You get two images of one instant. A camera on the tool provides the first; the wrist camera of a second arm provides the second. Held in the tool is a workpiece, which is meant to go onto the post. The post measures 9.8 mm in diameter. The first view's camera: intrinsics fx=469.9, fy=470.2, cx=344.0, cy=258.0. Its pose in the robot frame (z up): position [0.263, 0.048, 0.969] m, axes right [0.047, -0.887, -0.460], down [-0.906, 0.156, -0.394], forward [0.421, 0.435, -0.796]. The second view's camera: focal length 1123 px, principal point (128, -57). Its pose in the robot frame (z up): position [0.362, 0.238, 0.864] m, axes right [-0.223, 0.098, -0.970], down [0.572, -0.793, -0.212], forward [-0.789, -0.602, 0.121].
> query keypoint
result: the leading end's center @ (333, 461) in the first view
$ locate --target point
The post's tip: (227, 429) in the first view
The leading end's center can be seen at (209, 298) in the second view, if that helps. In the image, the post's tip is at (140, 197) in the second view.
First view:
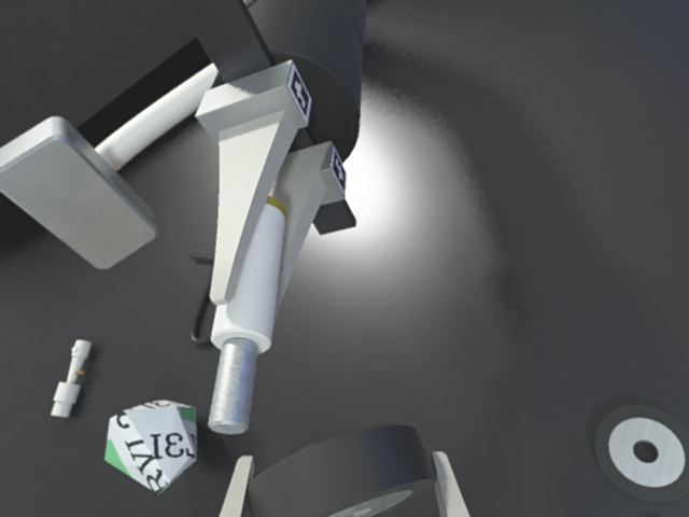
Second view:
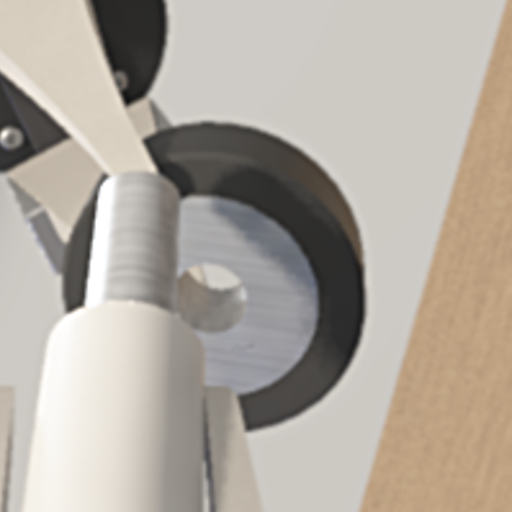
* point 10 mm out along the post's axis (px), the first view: (221, 472)
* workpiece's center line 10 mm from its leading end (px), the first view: (347, 505)
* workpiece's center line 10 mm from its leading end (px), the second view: (216, 264)
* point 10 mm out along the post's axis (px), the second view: (145, 143)
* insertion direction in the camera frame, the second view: [-0.07, 0.51, -0.86]
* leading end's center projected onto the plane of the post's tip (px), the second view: (209, 340)
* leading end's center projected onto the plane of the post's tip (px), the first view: (334, 430)
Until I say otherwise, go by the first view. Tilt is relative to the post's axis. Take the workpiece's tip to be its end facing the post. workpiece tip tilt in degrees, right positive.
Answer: -20
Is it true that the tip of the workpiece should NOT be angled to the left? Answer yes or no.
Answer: yes
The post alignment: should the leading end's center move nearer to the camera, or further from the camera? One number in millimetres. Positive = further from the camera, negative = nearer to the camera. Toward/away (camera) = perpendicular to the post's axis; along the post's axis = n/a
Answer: 3.6
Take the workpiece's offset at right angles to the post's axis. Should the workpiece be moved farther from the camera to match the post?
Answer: Yes
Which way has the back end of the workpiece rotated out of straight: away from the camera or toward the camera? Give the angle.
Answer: Toward the camera, 3°
